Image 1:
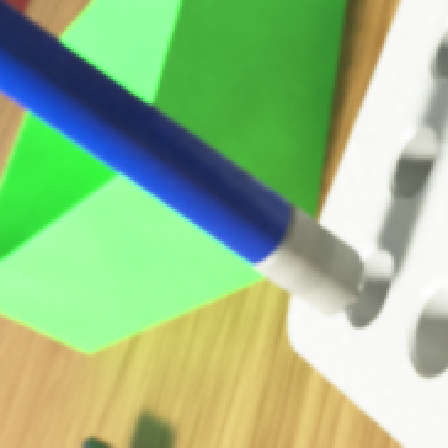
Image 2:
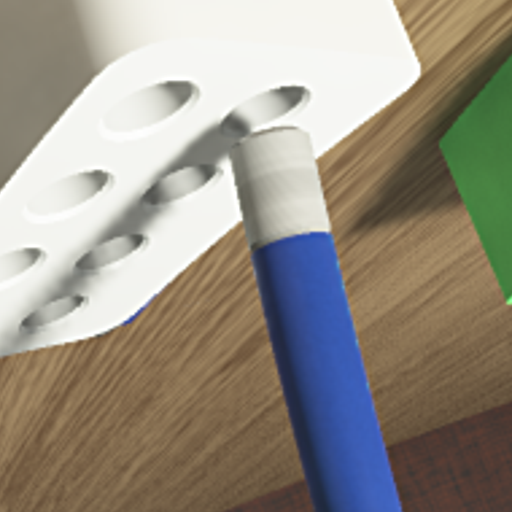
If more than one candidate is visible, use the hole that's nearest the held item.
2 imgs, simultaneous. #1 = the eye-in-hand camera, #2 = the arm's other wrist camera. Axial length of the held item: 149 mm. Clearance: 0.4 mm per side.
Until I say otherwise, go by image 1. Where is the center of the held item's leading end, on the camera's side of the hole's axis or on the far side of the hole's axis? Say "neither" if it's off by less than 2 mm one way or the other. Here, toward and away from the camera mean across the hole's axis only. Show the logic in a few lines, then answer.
Image 1: leading end at [344, 284], hole at [367, 285]
Image 2: leading end at [268, 139], hole at [265, 112]
Let g be the gap along the axis, d the offset away from image 1's camera, and s the offset downward in image 1
s ≈ 1.4 mm
In image 1 it looks 3.1 mm out along the axis: 0.87 g + 0.49 d = 3.1
In image 2 it looks -0.9 mm across the axis (right is positive): 0.69 d + 0.73 s = -0.9
Solving: g = 5.1 mm, d = -2.8 mm
Answer: camera's side
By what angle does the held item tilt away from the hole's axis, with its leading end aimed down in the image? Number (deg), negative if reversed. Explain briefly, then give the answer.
Leading end at [344, 284]
50 mm back along its center line: [76, 97]
If it were straight, that would be at [47, 140]
The difference has a component of 51.3 px up in the image
At about 7.25 px/mm, that's 51.3 / 7.25 = 7.1 mm
Its rear end leans asin(7.1 / 50) = 8° that way, so its leading end points down in the image
Answer: 8
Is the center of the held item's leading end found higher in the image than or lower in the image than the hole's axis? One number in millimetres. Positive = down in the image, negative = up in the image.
1.4
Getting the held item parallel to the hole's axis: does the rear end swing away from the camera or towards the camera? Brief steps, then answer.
If it were straight, the held item would be seen about 62° from end-on
It's seen about 58° from end-on
Its rear end leans 62 - 58 = 4° towards the camera, so its leading end points away from the camera
Answer: away
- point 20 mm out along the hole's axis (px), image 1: [254, 229]
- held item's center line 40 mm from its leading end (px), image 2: [338, 436]
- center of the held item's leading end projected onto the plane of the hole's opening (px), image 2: [255, 106]
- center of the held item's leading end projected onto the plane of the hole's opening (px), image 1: [373, 299]
